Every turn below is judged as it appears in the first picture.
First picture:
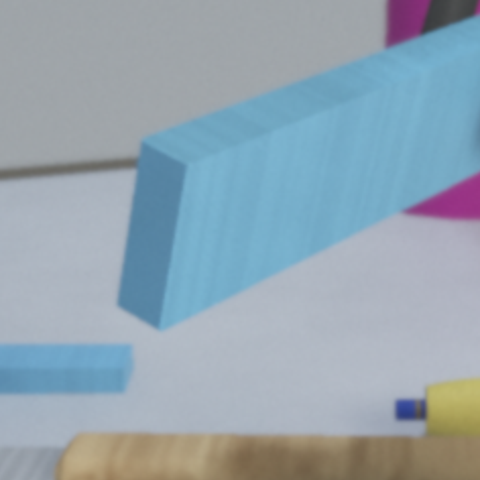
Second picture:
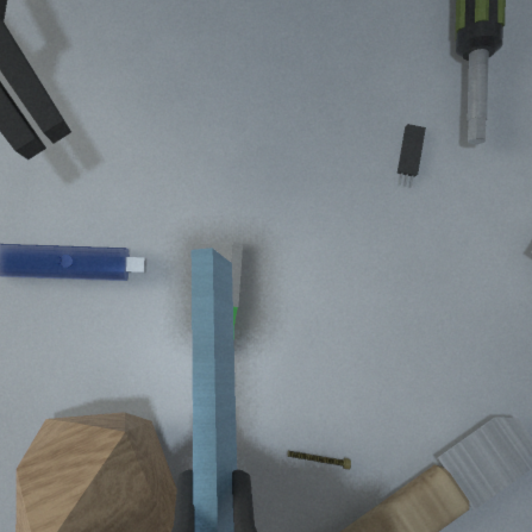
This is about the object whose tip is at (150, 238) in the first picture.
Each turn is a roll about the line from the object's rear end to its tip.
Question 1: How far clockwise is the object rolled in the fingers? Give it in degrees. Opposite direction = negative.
18
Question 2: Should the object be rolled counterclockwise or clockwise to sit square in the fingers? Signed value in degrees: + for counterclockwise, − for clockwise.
18
